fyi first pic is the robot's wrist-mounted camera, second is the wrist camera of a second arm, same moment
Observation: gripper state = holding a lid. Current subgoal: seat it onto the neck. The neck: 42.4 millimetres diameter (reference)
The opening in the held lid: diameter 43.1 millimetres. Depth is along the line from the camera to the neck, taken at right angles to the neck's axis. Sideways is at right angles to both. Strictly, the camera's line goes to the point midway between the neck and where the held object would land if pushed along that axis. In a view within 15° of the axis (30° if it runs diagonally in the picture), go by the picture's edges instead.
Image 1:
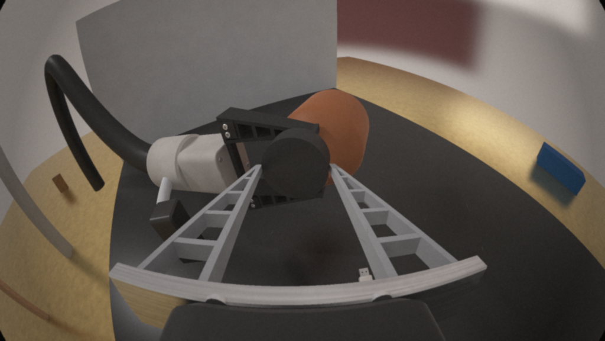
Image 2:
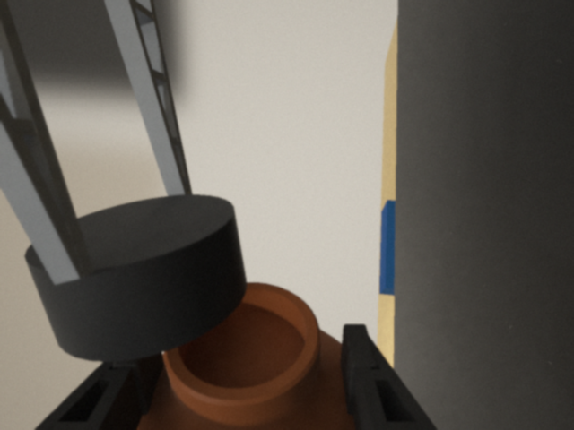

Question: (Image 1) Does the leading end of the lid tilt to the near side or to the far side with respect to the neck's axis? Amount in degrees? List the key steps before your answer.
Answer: If it were straight, the lid would be seen about 39° from end-on
It's seen about 28° from end-on
Its back end leans 39 - 28 = 11° to the near side, so its leading end points to the far side
So: far side, 11°
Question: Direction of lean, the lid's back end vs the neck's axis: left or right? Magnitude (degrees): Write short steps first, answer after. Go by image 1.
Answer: Leading end at [299, 157]
20 mm back along its center line: [294, 169]
If it were straight, that would be at [289, 171]
The difference has a component of 3.0 px right
At about 1.43 px/mm, that's 3.0 / 1.43 = 2.1 mm
Its back end leans asin(2.1 / 20) = 6° that way, so its leading end points left
So: right, 6°
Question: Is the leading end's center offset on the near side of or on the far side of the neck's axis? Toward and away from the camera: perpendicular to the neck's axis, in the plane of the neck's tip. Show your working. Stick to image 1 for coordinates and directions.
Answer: Image 1: leading end at [299, 157], neck at [305, 172]
Image 2: leading end at [157, 299], neck at [243, 331]
Let g be the gap along the axis, d the offset away from image 1's camera, and s the offset to the right in image 1
s ≈ -10.8 mm
In image 1 it looks -8.0 mm out along the axis: 0.66 g + 0.75 d + 0.03 s = -8.0
In image 2 it looks 11.2 mm out along the axis: 0.68 g - 0.51 d + 0.53 s = 11.2
Solving: g = 10.4 mm, d = -19.4 mm
So: near side
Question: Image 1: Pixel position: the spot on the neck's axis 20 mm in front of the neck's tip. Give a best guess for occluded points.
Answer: [296, 186]
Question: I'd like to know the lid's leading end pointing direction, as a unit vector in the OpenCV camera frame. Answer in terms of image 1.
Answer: [0.17, -0.48, 0.86]
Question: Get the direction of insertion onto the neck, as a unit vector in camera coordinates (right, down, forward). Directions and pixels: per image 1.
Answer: [0.35, -0.56, 0.75]
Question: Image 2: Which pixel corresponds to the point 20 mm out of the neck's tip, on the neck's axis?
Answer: [237, 274]
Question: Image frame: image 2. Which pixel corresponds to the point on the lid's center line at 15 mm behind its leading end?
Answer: [143, 247]
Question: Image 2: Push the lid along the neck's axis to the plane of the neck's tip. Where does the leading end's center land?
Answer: [164, 326]
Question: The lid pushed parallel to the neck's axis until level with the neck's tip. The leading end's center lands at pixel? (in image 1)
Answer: [304, 150]
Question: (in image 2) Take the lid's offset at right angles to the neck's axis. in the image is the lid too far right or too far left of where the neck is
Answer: too far left
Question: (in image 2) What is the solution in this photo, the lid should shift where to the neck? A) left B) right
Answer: B
